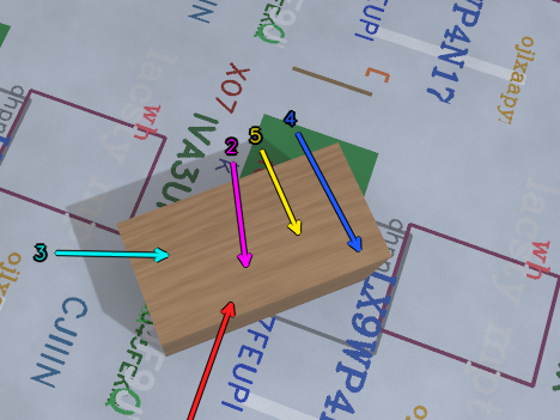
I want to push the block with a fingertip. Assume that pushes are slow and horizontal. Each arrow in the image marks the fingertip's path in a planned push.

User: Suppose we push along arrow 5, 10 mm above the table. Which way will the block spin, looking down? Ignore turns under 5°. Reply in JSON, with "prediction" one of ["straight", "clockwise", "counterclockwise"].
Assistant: {"prediction": "clockwise"}
